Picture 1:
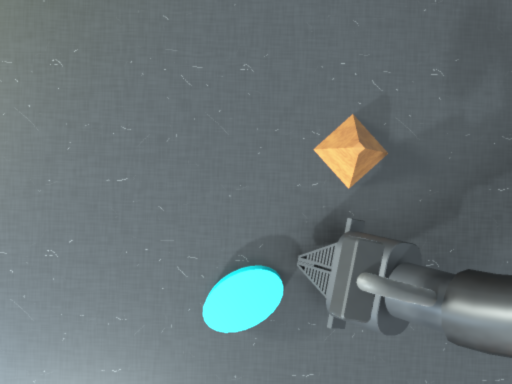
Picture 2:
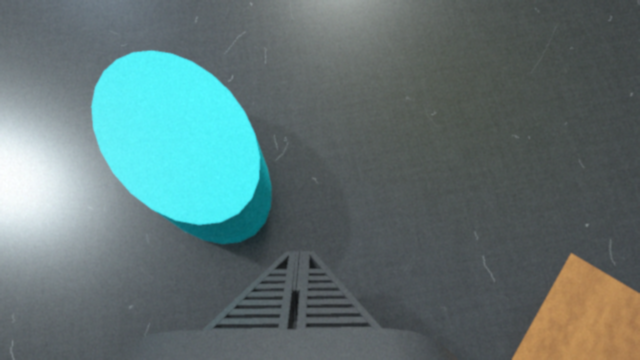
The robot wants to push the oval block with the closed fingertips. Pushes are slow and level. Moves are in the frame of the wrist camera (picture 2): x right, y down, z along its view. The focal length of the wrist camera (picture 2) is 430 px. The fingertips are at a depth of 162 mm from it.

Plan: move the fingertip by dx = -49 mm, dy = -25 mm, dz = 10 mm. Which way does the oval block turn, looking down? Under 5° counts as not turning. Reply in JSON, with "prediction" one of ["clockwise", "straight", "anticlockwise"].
{"prediction": "clockwise"}
